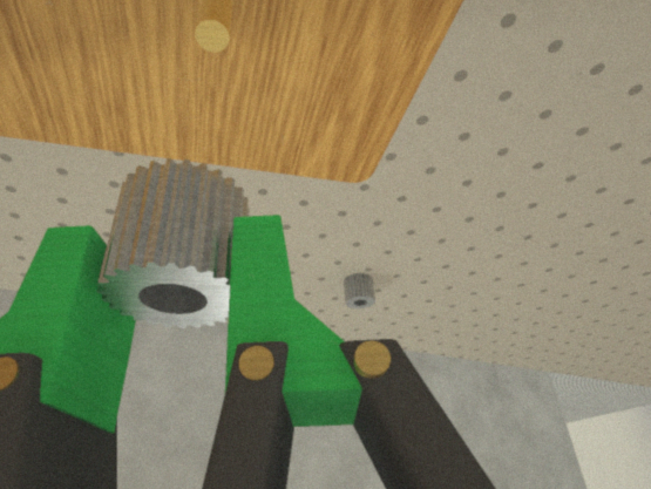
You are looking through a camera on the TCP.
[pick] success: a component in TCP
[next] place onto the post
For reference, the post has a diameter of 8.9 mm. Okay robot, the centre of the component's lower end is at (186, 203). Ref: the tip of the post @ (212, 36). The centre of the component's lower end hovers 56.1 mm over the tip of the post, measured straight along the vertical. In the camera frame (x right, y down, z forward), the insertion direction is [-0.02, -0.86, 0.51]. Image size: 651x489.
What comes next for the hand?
It's lined up and straight, so slide it straight on.
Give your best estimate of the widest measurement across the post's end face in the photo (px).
36 px
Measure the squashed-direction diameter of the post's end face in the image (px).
30 px
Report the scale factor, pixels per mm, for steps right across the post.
3.9
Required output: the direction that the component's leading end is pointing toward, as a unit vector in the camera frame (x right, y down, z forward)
[-0.02, -0.86, 0.51]
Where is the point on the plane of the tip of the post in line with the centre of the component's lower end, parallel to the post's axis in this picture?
(208, 38)
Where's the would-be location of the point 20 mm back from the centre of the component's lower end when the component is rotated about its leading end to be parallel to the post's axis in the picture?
(175, 291)
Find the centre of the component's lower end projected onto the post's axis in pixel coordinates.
(191, 201)
